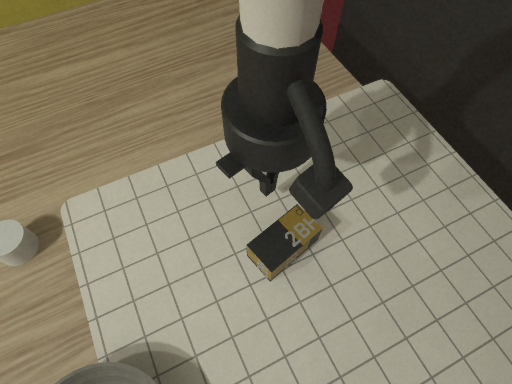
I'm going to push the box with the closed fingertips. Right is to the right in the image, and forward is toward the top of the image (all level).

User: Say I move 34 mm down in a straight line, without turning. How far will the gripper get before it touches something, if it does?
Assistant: About 25 mm
